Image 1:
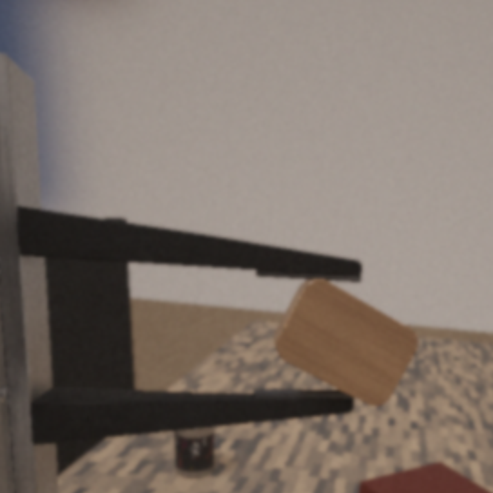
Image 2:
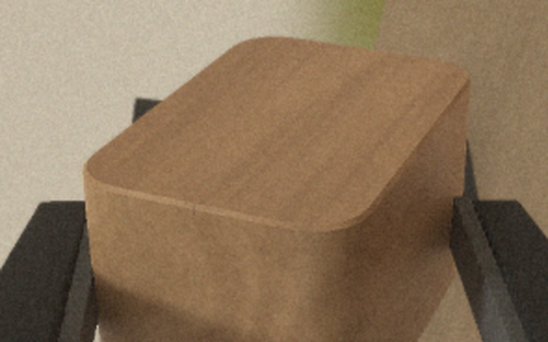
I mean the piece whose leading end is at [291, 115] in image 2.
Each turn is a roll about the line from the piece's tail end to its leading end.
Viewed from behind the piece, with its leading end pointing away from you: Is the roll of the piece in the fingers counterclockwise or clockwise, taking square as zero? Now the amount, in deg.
Counterclockwise, 26°

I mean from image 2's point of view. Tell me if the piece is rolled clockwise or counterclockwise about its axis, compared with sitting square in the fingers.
Clockwise
